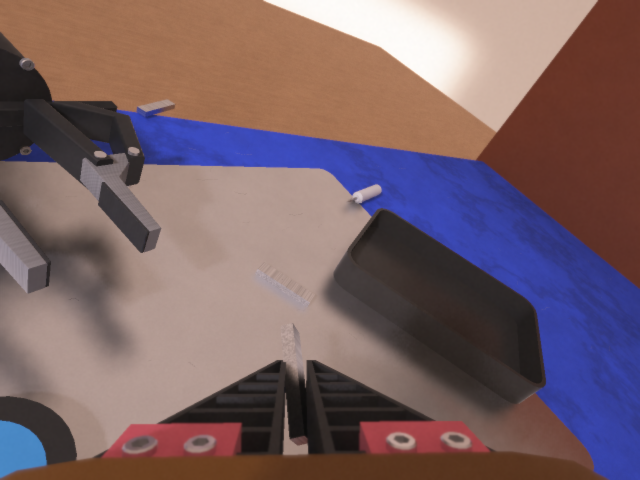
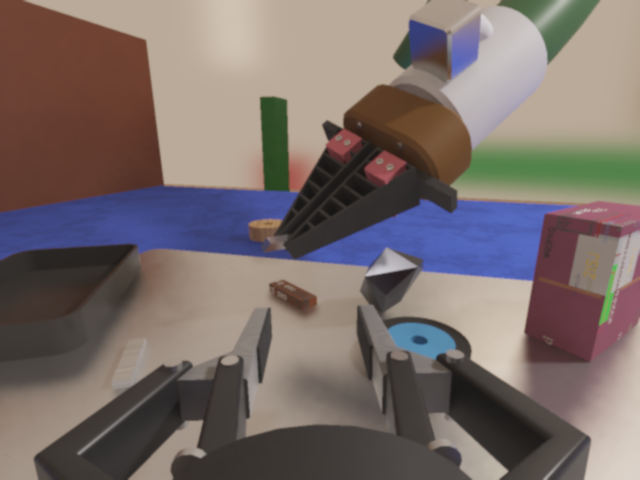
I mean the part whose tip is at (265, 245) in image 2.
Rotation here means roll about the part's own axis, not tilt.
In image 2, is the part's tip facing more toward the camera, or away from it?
toward
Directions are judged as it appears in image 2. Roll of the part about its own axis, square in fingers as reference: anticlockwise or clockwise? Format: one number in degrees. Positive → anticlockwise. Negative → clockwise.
-18
